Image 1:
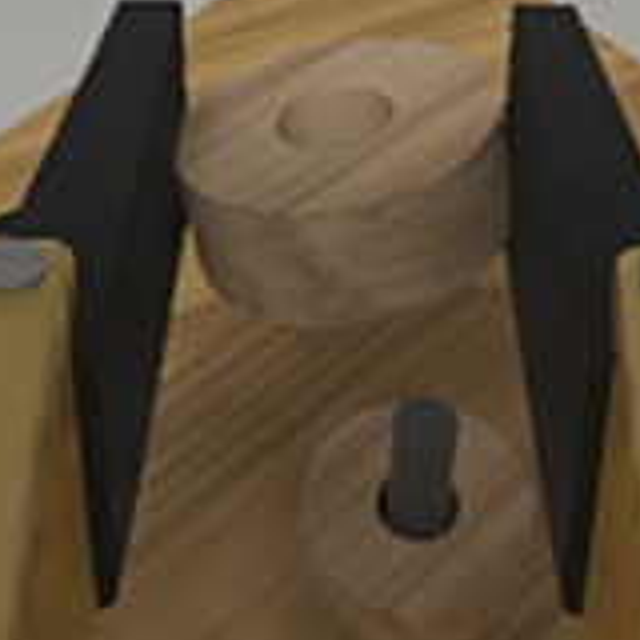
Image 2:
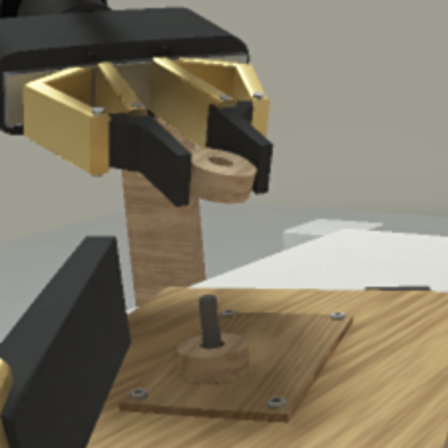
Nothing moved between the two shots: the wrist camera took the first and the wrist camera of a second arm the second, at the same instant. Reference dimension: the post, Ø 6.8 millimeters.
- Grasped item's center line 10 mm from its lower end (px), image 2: (220, 162)
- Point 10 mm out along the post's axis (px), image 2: (204, 269)
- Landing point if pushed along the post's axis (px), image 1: (350, 451)

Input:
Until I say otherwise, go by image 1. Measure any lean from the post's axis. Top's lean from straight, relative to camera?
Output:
18° away from the camera.

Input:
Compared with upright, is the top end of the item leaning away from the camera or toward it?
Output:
away
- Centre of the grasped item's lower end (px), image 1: (355, 227)

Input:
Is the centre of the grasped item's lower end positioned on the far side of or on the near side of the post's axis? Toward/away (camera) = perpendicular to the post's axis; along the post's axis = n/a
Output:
Near side

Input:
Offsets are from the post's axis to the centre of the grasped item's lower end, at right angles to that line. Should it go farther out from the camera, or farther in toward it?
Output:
Farther out from the camera, 4.0 mm.
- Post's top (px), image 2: (207, 296)
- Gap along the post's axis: 36.9 mm
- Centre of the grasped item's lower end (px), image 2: (214, 189)
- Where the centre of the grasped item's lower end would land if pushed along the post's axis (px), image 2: (222, 290)
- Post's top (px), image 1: (426, 421)
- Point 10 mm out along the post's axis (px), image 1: (431, 368)

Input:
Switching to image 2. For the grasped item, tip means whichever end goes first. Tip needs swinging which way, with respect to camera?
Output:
Toward the camera.

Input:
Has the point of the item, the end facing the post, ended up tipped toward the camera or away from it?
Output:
Away from it
